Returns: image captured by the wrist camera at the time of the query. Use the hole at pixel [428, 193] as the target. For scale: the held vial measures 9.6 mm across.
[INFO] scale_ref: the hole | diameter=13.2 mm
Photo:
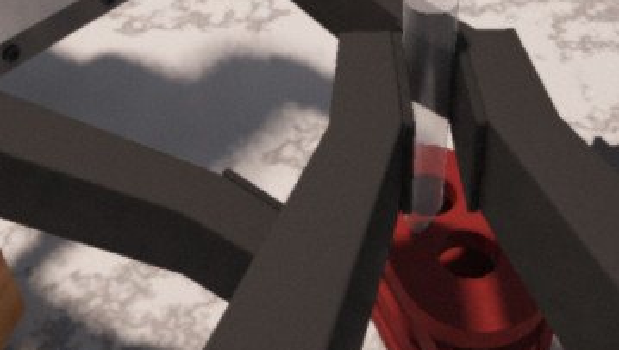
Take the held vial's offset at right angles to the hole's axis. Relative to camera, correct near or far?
Far
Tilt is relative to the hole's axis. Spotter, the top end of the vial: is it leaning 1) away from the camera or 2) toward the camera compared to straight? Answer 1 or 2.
1
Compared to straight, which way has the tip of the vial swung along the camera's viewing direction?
Toward the camera
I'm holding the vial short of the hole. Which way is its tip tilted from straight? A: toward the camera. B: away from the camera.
A
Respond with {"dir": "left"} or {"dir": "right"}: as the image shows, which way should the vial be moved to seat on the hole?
{"dir": "right"}
